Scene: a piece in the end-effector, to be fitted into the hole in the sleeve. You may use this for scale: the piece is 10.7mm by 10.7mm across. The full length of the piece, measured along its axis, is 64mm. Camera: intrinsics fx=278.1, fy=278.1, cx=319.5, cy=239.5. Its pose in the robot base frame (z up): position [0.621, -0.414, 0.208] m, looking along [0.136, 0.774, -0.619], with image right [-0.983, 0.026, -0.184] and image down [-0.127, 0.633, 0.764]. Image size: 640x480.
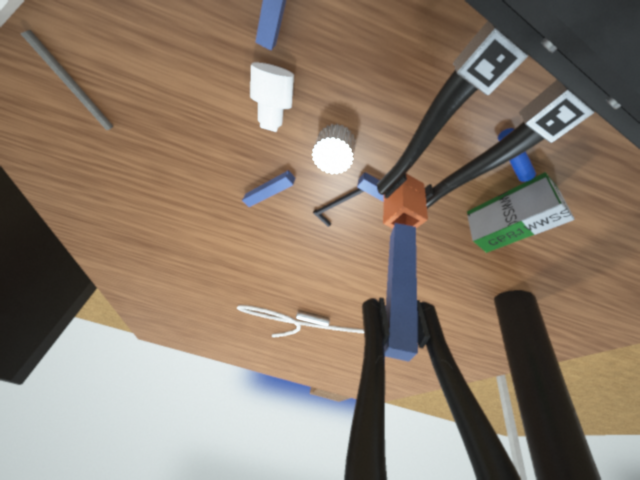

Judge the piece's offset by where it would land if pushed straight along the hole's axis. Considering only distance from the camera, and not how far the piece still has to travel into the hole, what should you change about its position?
Move it farther from the camera
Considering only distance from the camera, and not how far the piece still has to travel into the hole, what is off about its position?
It is too close to the camera
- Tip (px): (402, 231)
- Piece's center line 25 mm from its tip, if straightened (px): (404, 271)
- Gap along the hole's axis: 8.6 mm
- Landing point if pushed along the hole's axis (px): (402, 219)
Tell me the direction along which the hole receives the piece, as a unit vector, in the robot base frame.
[0.03, -0.03, -1.00]
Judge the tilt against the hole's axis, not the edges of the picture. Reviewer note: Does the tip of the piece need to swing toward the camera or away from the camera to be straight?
The tip needs to swing 2° toward the camera.
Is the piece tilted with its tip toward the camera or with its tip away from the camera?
It's tilted 2° with its tip away from the camera.
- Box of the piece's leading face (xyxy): [390, 222, 415, 239]
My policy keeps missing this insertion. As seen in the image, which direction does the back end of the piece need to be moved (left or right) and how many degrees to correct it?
Right, 2 degrees
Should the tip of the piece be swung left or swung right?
It should be swung left.
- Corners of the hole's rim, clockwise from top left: (390, 223), (403, 212), (420, 220), (406, 231)
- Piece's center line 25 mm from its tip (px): (401, 270)
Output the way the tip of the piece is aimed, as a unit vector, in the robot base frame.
[-0.02, 0.01, -1.00]
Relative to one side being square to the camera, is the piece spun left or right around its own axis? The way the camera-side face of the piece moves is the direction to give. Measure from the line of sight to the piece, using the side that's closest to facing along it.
Right
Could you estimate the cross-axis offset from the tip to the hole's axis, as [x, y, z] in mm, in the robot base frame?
[-2.0, 2.0, -0.1]
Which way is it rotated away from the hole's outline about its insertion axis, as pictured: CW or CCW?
CCW
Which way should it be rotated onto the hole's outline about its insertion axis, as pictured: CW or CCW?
CW
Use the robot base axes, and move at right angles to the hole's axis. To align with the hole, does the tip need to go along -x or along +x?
-x
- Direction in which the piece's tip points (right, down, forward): [0.20, -0.76, 0.62]
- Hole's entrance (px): (405, 222)
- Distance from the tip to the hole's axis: 2.8 mm
